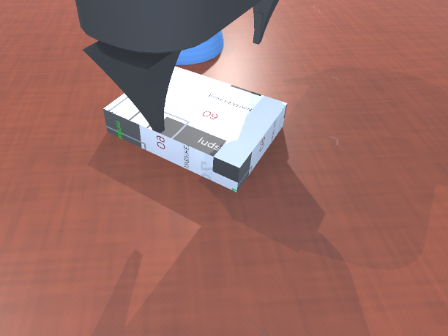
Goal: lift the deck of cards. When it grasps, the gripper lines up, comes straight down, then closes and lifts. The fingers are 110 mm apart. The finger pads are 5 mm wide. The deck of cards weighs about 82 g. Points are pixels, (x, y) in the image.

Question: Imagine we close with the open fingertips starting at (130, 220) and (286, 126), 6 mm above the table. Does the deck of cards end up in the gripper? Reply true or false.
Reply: false
